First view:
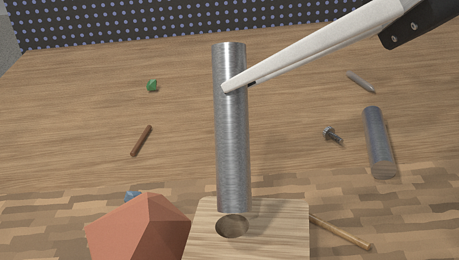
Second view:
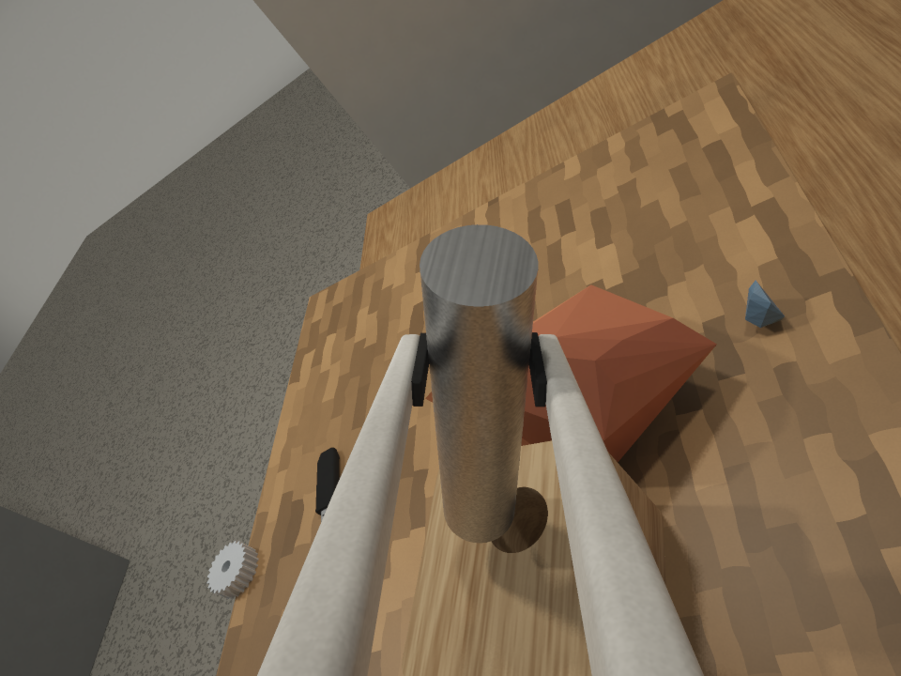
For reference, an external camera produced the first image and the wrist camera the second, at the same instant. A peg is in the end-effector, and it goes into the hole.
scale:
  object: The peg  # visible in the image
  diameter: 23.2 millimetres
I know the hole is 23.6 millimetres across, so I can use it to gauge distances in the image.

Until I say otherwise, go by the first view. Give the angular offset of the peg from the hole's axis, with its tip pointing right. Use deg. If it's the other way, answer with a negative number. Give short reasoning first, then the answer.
Tip at (234, 210)
50 mm back along its center line: (231, 134)
If it were straight, that would be at (228, 147)
The difference has a component of 4.9 px right
At about 1.59 px/mm, that's 4.9 / 1.59 = 3.1 mm
Its back end leans asin(3.1 / 50) = 4° that way, so its tip points left
So: -4
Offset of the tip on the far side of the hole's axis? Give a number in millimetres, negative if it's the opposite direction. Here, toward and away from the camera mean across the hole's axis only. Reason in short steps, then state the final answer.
The first view: tip at (234, 210), hole at (232, 225)
The second view: tip at (479, 508), hole at (517, 519)
Let g be the gap along the axis, d the offset away from the first view's camera, and s the offset to the right in the first view
s ≈ 2.7 mm
In the first view it looks 9.8 mm out along the axis: 0.72 g + 0.69 d = 9.8
In the second view it looks 11.6 mm out along the axis: 0.62 g - 0.52 d - 0.59 s = 11.6
Solving: g = 17.7 mm, d = -4.3 mm
So: -4.3
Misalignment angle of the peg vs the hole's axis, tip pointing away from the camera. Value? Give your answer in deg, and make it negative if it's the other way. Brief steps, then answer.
If it were straight, the peg would be seen about 48° from end-on
It's seen about 80° from end-on
Its back end leans 80 - 48 = 32° away from the camera, so its tip points towards the camera
So: -32
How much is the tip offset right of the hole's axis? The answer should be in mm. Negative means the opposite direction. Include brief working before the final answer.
Tip at (234, 210), hole at (232, 225)
Gap along the axis ≈ 17.7 mm
Pushed straight in, it lands at (236, 229)
Its miss has a component of 3.9 px right
Scale that way ≈ 1.46 px/mm
Offset = 3.9 / 1.46 = 2.7 mm
So: 2.7
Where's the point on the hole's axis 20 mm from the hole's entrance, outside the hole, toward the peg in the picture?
(229, 203)
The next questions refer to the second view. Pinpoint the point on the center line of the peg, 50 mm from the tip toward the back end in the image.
(478, 425)
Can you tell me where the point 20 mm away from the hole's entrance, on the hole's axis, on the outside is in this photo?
(486, 494)
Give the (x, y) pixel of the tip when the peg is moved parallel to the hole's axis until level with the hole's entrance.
(506, 529)
